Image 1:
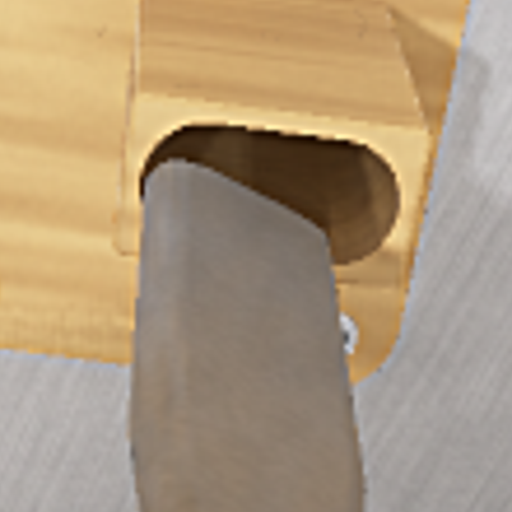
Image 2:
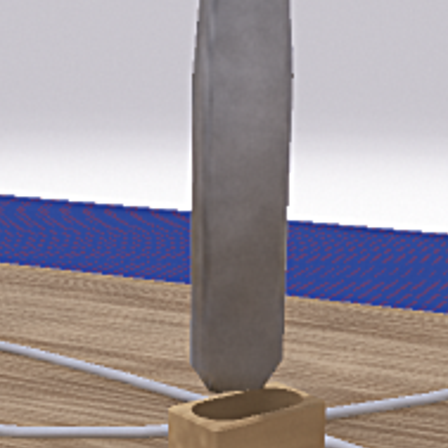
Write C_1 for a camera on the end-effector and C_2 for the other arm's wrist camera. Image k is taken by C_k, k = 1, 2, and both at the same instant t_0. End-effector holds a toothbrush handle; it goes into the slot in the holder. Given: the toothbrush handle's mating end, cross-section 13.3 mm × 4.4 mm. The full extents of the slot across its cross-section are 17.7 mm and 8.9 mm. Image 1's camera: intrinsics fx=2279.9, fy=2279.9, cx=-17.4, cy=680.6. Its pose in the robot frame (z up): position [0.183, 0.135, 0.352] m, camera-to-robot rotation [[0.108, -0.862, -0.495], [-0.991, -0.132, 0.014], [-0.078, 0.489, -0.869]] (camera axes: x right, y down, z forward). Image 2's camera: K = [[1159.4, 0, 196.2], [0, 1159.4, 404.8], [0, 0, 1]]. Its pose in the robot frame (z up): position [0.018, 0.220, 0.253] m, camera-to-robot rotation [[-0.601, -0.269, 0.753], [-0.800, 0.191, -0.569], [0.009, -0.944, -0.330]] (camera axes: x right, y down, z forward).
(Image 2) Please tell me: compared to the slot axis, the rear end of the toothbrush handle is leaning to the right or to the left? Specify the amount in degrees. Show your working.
Leading end at (236, 388)
50 mm back along its center line: (244, 6)
If it were straight, that would be at (244, 6)
The difference has a component of 0.5 px to the right
At about 8.07 px/mm, that's 0.5 / 8.07 = 0.1 mm
Its rear end leans asin(0.1 / 50) = 0° that way
So: 0 degrees
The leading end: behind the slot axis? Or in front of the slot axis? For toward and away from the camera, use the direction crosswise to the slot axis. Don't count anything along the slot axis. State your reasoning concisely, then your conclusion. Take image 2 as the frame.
Image 2: leading end at (236, 388), slot at (248, 403)
Image 1: leading end at (236, 204), slot at (269, 195)
Let g be the gap along the axis, d the offset away from image 2's camera, and s the offset to the right in image 2
s ≈ -1.8 mm
In image 2 it looks 2.1 mm out along the axis: 0.94 g + 0.33 d = 2.1
In image 1 it looks -2.2 mm across the axis (right is positive): 0.82 d + 0.58 s = -2.2
Solving: g = 2.7 mm, d = -1.4 mm
So: In front
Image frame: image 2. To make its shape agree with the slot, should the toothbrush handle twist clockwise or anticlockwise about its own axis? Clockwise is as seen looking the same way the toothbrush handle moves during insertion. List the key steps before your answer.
Across its leading end, its midline runs from (208, 390) to (262, 385)
Matched to the slot, that would run from (213, 393) to (258, 383)
So it's rolled about 19° clockwise
So: Anticlockwise
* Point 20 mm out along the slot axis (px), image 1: (279, 296)
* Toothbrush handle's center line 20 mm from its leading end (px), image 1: (240, 309)
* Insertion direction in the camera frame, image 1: [0.08, -0.49, 0.87]
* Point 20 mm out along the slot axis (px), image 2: (251, 263)
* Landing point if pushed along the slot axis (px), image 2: (235, 406)
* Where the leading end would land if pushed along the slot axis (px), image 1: (235, 191)
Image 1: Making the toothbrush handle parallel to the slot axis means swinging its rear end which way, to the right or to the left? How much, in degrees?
0 degrees
